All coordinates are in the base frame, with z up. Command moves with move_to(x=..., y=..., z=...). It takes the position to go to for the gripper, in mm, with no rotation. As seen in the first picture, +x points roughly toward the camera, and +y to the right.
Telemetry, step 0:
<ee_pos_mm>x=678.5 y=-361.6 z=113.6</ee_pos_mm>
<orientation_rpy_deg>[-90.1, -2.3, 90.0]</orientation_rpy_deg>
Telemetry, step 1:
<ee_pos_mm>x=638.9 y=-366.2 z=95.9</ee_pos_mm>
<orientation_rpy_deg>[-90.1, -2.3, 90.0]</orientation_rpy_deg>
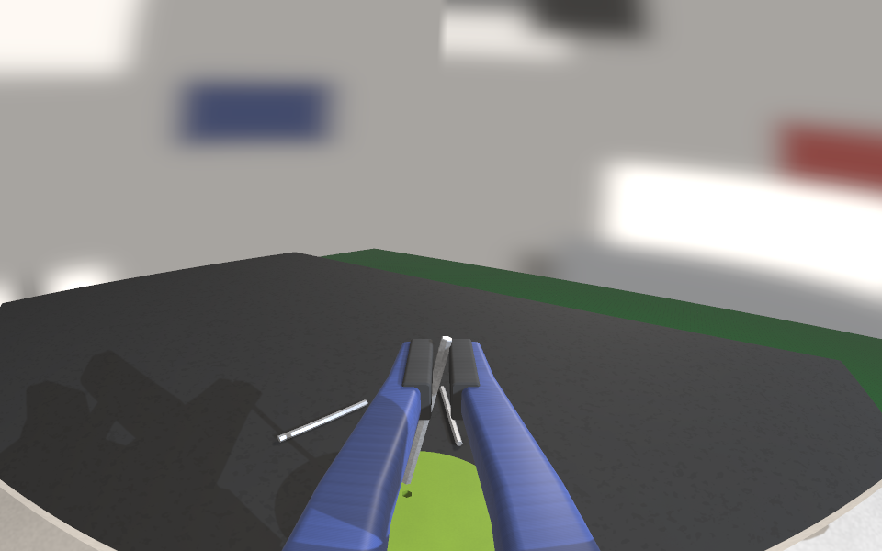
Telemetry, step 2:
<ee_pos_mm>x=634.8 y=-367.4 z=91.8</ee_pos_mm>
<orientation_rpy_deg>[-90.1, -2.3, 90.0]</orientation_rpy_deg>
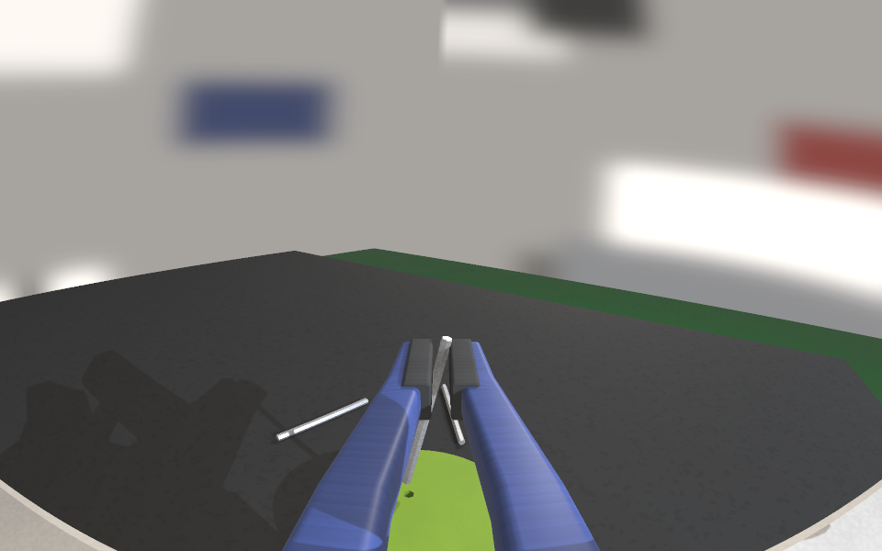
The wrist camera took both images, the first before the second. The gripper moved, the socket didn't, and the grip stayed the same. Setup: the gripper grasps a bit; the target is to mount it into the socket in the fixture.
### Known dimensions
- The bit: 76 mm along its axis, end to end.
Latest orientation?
[-90.1, -2.3, 90.0]
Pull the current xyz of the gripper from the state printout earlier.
x=634.8 y=-367.4 z=91.8
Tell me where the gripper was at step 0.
x=678.5 y=-361.6 z=113.6
